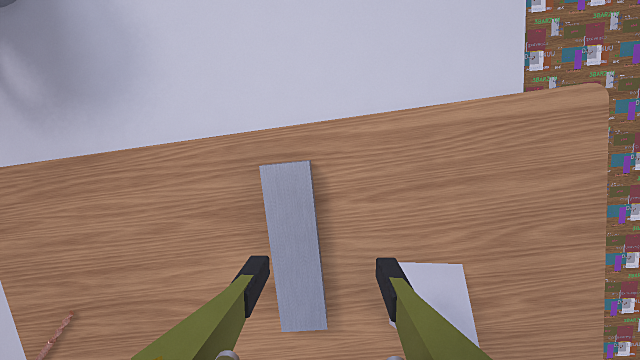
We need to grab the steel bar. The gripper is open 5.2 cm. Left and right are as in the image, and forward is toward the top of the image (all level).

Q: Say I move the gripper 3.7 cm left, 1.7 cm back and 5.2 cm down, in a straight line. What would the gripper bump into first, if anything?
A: Nothing
